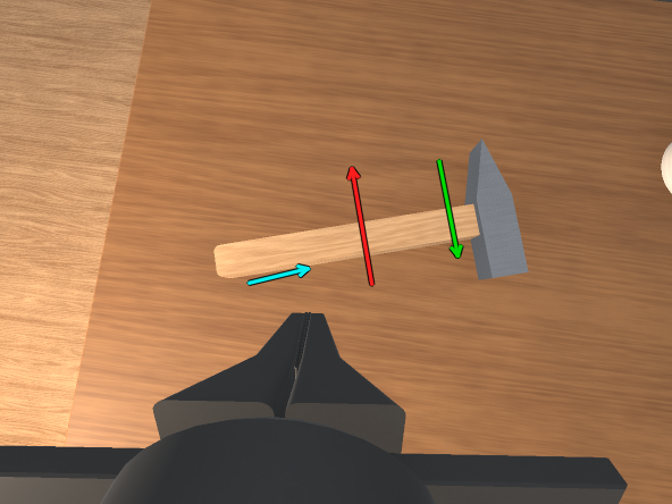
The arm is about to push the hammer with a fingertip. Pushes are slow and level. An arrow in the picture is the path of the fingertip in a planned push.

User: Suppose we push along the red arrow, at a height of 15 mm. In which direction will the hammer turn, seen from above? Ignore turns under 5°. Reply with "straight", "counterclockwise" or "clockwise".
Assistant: clockwise
